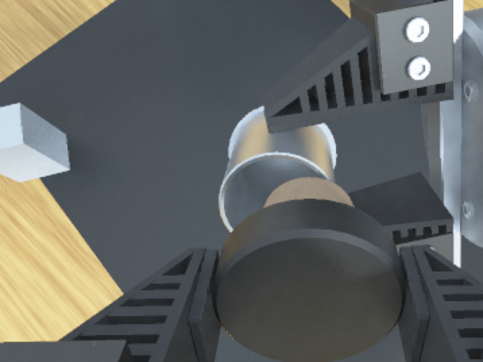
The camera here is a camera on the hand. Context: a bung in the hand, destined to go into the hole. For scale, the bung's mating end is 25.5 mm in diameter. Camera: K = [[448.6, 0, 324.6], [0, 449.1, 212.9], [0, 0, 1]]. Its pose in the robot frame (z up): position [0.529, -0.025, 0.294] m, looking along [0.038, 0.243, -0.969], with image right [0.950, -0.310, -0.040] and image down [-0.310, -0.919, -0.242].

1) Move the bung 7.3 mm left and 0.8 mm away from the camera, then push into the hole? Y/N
No. Tilt the bung's back end 4° toward the camera, pivoting on its leading end. Then make that move, and push it straight in.
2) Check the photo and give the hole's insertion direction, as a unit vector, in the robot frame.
[0.16, 0.71, -0.69]
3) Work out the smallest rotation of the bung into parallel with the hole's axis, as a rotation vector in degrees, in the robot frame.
[-4, 2, 1]
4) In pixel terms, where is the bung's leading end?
[309, 215]
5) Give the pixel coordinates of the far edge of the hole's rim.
[278, 250]
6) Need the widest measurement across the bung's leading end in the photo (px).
90 px
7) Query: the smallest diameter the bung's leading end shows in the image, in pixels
72 px
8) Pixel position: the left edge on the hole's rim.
[223, 205]
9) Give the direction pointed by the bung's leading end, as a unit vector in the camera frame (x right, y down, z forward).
[-0.03, -0.60, 0.80]
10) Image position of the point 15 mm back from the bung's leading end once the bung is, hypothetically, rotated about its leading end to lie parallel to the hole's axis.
[310, 255]
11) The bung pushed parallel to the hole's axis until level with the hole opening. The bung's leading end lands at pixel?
[308, 205]
